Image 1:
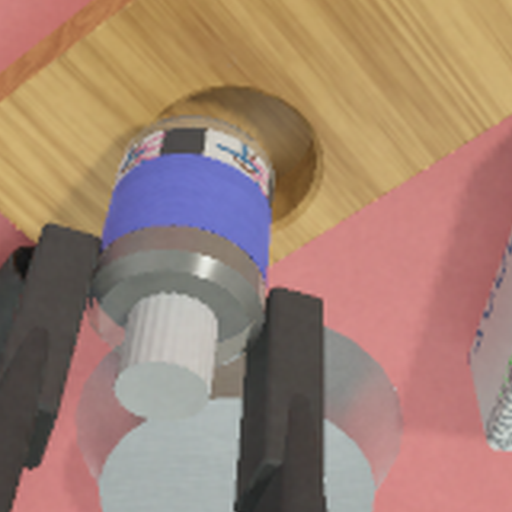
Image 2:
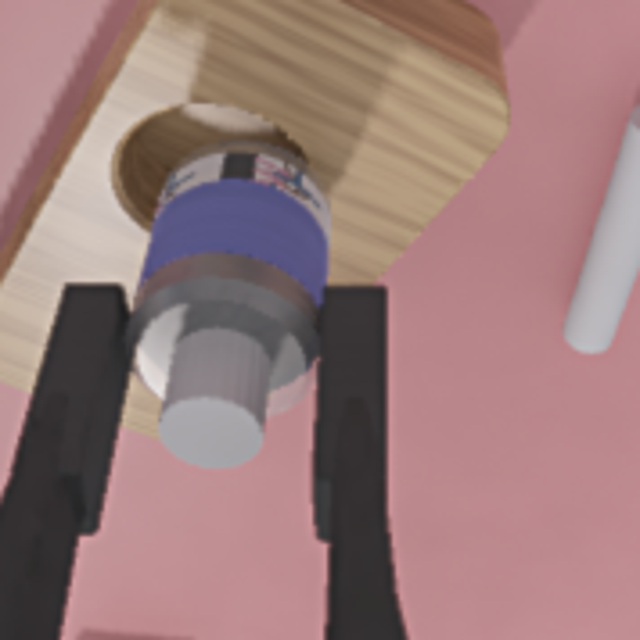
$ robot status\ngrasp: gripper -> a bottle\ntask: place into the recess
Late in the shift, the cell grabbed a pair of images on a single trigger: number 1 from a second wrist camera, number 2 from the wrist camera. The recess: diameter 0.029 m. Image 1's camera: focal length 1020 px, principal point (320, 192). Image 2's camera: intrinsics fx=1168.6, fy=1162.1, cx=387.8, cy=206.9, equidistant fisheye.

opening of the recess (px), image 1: (232, 166)
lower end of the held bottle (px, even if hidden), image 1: (198, 169)
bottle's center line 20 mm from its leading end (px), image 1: (184, 252)
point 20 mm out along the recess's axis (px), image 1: (227, 235)
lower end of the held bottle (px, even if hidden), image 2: (247, 203)
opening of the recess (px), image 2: (211, 183)
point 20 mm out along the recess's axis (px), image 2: (195, 279)
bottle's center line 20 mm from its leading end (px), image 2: (232, 290)
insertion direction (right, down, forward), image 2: [0.00, -0.69, 0.73]
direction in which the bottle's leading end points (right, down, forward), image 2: [0.00, -0.59, 0.81]
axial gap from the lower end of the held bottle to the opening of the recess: 4.3 mm
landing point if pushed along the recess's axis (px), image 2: (249, 184)
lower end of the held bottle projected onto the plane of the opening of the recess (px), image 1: (200, 156)
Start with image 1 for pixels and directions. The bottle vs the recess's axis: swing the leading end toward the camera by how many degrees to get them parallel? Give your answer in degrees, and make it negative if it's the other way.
-7.2
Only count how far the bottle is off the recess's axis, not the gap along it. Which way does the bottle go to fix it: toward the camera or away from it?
Away from the camera, 1.5 mm.
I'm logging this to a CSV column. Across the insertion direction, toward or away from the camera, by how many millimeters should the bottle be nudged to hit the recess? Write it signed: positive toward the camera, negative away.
-1.5
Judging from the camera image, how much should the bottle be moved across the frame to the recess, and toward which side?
5.6 mm toward the right
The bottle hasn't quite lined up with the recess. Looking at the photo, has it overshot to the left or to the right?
It has overshot to the left.
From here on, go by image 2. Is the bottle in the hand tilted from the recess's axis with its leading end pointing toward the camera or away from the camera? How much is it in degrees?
7.2° away
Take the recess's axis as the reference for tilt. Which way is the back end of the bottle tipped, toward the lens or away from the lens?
Toward the lens
